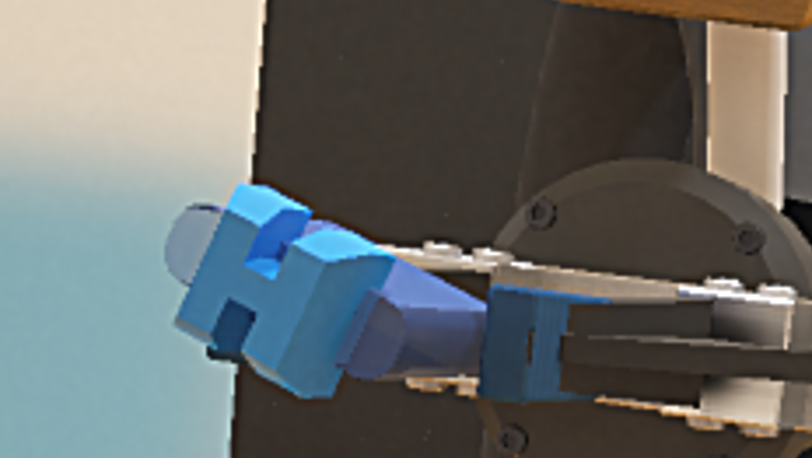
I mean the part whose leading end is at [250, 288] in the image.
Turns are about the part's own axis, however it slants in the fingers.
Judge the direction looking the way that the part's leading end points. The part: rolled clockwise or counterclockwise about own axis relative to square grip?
Counterclockwise

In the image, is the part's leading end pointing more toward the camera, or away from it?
Toward

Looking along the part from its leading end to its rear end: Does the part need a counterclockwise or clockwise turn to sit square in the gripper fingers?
Counterclockwise
